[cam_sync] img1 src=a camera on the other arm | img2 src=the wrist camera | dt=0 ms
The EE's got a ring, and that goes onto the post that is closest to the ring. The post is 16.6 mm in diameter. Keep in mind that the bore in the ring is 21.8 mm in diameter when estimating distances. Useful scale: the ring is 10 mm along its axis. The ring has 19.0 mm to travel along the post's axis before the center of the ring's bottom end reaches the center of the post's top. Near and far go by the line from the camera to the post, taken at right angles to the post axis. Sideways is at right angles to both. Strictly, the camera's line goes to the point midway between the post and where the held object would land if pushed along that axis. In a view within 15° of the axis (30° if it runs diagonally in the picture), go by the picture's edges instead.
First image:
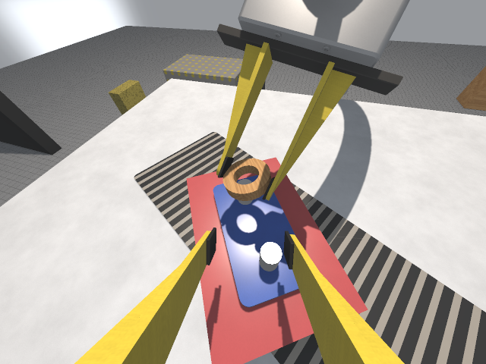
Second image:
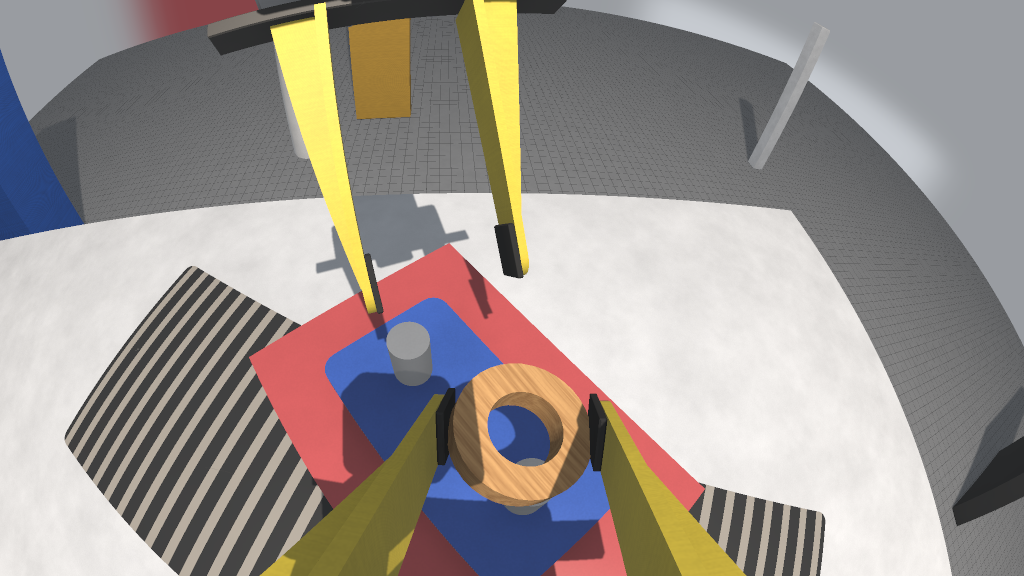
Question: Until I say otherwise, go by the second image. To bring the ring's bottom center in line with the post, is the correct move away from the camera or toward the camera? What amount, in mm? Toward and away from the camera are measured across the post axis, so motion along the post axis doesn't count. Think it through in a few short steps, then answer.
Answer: The second image: bottom at (515, 439), post at (532, 481)
The first image: bottom at (248, 182), post at (244, 185)
Let g be the gap along the axis, d the offset away from the second image's camera, and s the offset to the right in the second image
s ≈ -11.3 mm
In the second image it looks 6.6 mm out along the axis: 0.26 g + 0.95 d + 0.15 s = 6.6
In the first image it looks 2.6 mm out along the axis: 0.61 g - 0.44 d + 0.66 s = 2.6
Solving: g = 19.0 mm, d = 3.5 mm
Answer: Toward, 3.5 mm

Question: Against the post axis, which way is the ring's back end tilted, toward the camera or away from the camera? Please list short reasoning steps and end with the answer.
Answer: Bottom at (515, 439)
10 mm back along its center line: (527, 427)
If it were straight, that would be at (519, 428)
The difference has a component of 4.3 px away from the camera
At about 3.47 px/mm, that's 4.3 / 3.47 = 1.2 mm
Its back end leans asin(1.2 / 10) = 7° that way, so its bottom points toward the camera
Answer: Away

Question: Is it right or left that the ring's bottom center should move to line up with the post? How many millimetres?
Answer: Right, 11.3 mm
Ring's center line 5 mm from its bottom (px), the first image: (247, 178)
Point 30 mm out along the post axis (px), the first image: (243, 164)
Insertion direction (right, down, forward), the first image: [0.02, 0.62, 0.79]
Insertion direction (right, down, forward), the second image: [-0.12, 0.62, 0.78]
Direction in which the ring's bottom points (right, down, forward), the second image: [-0.31, 0.61, 0.73]
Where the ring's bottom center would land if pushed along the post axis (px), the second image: (507, 456)
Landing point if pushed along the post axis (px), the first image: (248, 194)

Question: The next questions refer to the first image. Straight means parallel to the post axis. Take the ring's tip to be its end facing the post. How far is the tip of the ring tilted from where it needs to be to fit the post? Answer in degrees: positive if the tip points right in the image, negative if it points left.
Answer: +11°

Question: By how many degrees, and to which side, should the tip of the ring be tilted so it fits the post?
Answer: 11° to the left
